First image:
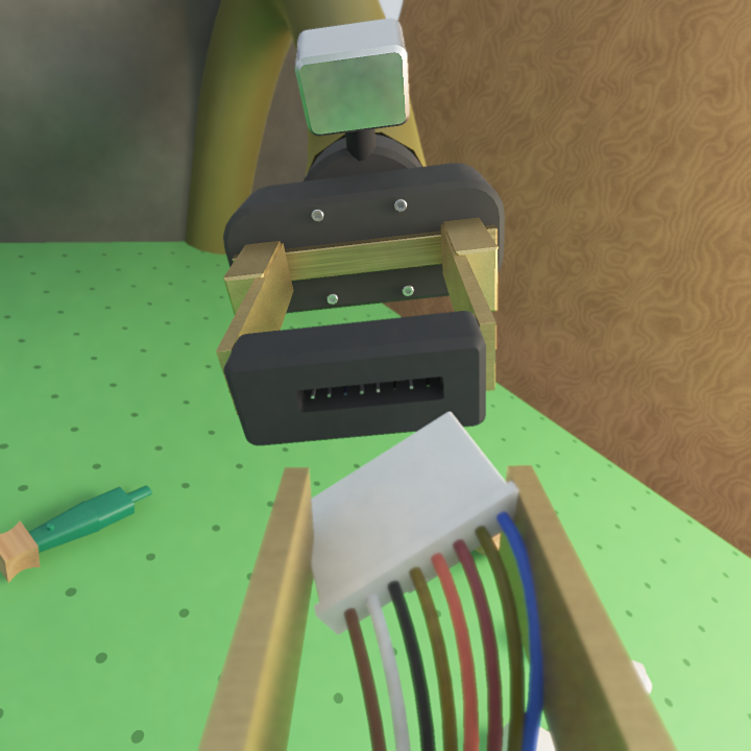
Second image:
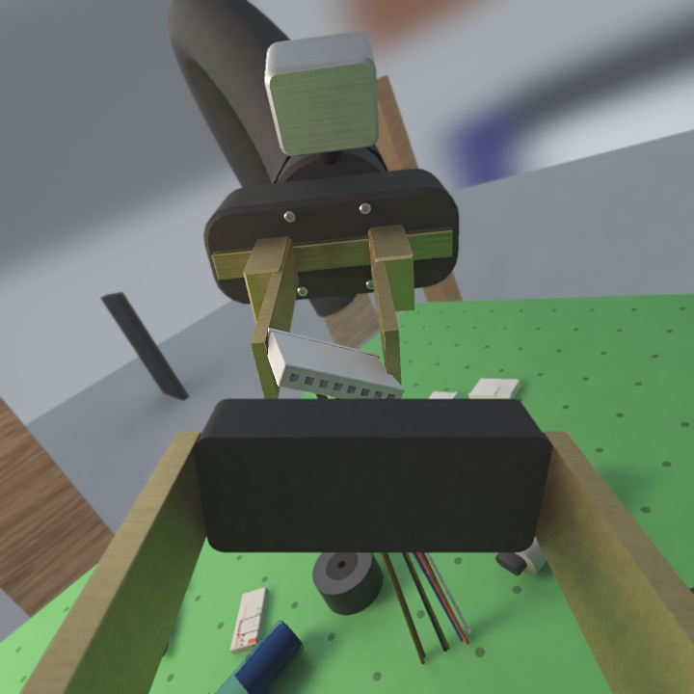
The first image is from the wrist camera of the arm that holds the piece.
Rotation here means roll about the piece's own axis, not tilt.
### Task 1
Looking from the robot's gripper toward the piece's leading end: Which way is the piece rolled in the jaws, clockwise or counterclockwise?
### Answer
Counterclockwise
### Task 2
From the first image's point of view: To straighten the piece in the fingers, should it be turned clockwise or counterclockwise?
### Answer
Clockwise
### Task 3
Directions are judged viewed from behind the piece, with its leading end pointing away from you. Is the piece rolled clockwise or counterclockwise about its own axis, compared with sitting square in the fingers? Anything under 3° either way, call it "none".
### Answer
Counterclockwise
